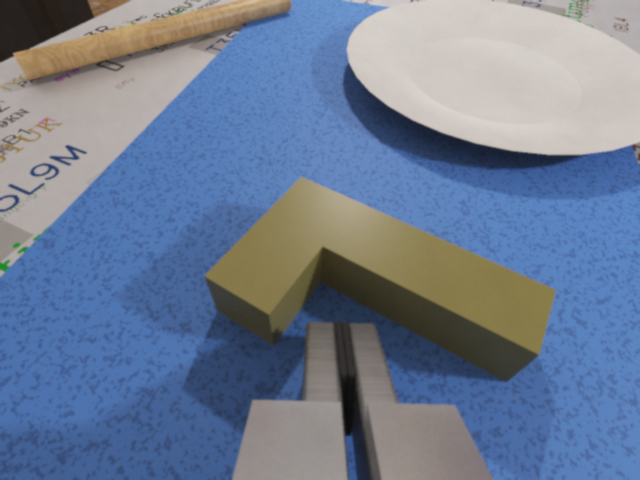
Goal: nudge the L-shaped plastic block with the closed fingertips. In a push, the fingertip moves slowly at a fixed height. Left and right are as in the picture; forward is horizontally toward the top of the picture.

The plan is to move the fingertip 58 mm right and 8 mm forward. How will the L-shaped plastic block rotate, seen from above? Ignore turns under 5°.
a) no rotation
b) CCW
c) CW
b

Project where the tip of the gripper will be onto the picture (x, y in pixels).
(490, 329)

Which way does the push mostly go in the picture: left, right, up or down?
right

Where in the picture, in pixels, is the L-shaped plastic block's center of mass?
(364, 272)

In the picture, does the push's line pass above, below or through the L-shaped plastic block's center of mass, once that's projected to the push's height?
Below it

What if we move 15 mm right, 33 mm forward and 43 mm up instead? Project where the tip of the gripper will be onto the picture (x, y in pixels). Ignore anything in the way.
(391, 199)

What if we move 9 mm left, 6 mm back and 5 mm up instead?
(314, 356)
